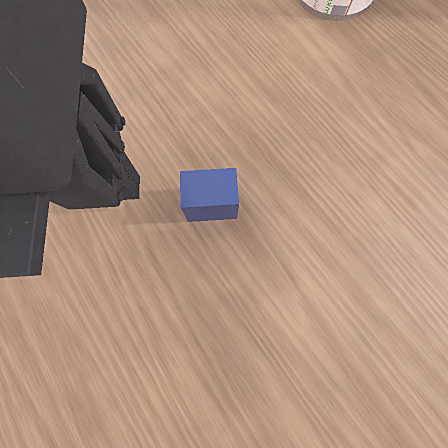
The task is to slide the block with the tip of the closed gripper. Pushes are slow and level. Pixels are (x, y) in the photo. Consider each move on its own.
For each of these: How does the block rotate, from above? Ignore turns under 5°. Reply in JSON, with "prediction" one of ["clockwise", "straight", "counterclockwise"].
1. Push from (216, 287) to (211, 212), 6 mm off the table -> {"prediction": "straight"}
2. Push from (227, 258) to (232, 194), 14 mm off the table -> {"prediction": "counterclockwise"}
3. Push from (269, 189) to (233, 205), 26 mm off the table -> {"prediction": "clockwise"}
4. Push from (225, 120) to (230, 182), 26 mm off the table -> {"prediction": "clockwise"}
